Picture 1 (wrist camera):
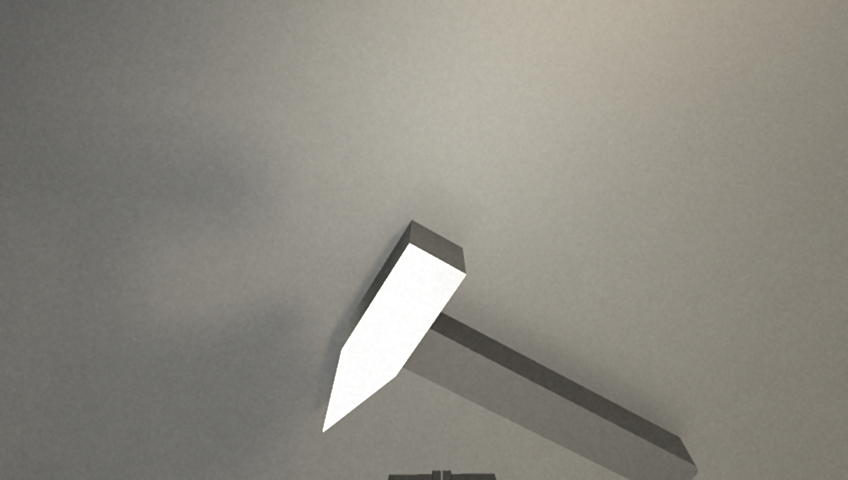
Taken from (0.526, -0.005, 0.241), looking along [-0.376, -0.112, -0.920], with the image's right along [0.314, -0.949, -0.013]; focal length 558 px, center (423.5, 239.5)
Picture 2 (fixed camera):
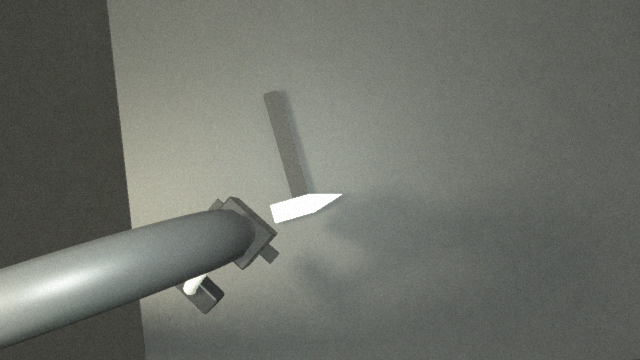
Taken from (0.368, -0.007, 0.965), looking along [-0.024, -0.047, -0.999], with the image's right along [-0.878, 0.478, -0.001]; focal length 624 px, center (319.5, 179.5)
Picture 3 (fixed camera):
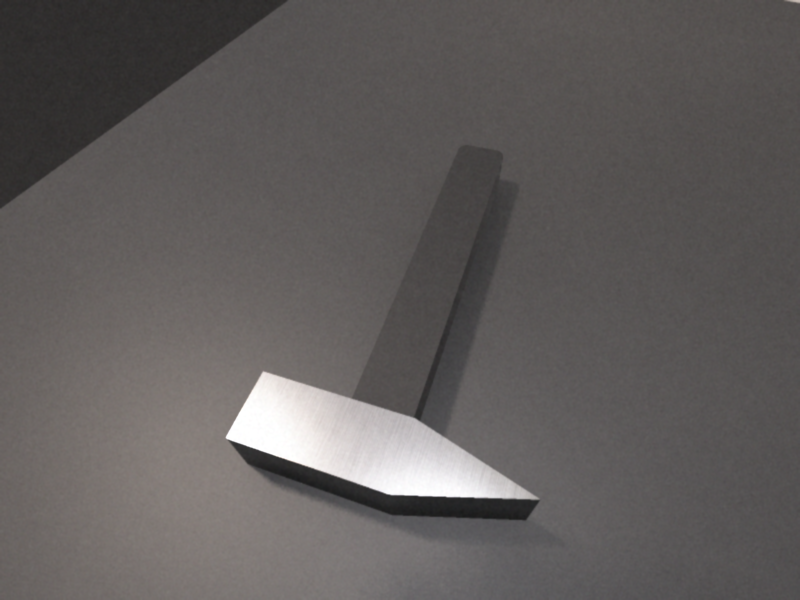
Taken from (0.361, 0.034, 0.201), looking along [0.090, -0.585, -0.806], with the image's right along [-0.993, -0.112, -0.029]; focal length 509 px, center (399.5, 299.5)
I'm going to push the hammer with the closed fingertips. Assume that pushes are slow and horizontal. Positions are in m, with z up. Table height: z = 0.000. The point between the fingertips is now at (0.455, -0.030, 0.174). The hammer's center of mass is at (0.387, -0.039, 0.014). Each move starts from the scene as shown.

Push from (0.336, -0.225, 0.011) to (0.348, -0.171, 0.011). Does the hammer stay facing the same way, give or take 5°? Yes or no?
Yes

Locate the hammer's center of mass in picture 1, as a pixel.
(406, 327)

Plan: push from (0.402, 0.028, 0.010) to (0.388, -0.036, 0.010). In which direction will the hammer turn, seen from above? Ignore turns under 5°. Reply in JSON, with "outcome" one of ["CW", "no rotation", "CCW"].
{"outcome": "no rotation"}
